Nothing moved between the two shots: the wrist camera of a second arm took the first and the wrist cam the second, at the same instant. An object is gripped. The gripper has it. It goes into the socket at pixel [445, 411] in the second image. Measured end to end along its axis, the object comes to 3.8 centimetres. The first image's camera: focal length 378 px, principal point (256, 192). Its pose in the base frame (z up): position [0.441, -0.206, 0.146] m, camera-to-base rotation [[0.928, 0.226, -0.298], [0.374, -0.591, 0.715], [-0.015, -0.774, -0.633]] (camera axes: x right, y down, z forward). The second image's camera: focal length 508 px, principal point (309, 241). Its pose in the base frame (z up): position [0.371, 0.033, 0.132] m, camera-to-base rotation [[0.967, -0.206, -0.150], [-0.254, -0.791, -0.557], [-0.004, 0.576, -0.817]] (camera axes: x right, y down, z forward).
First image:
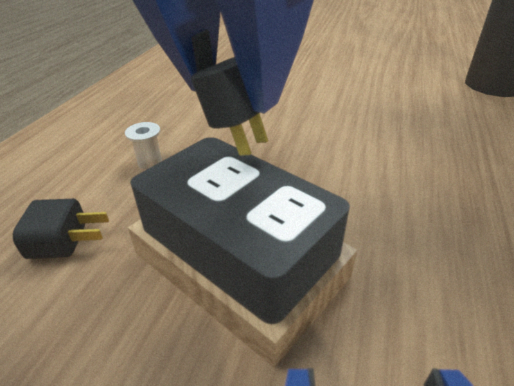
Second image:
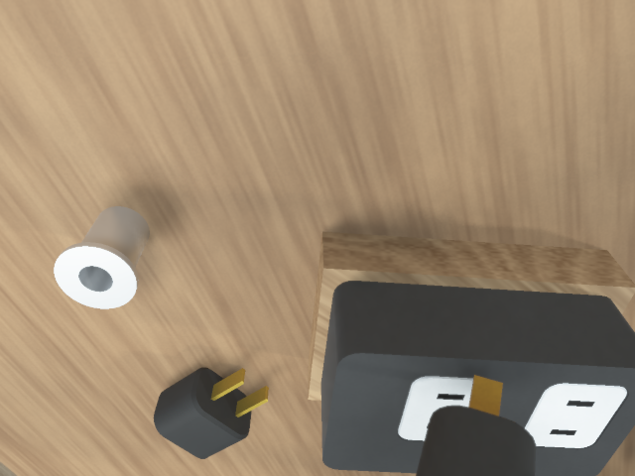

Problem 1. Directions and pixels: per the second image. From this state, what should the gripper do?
Swing the object's back end 20° right and 8° farther from the camera, pivoting on its tip. Turn it 5° clockwise, as seen from its back end. Shift the object 1.0 cm left and 1.4 cm farther from the camera. Then guide it straight in.
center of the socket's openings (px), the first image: (223, 176)
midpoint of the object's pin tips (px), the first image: (254, 148)
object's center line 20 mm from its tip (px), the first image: (239, 105)
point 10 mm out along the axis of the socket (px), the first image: (222, 157)
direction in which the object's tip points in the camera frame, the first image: [0.31, 0.86, 0.41]
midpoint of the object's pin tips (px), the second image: (482, 397)
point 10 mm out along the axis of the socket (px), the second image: (453, 445)
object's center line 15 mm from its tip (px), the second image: (474, 450)
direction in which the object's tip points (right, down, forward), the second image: [0.38, -0.53, 0.76]
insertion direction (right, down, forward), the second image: [0.00, -0.58, 0.82]
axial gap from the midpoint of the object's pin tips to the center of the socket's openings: 0.8 cm
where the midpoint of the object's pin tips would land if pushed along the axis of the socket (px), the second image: (474, 371)
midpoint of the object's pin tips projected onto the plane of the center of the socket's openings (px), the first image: (254, 163)
